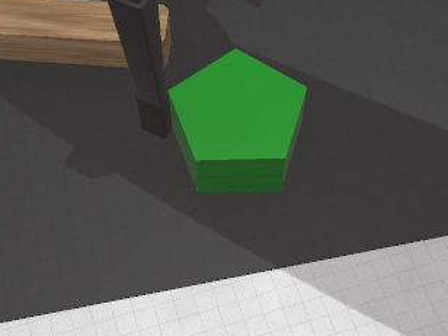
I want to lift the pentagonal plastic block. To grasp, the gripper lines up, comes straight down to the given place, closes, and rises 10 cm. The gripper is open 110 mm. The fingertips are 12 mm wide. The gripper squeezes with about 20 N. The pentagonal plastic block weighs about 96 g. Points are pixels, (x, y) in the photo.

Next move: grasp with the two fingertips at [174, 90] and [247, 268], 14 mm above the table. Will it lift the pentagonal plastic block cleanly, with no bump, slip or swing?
Yes
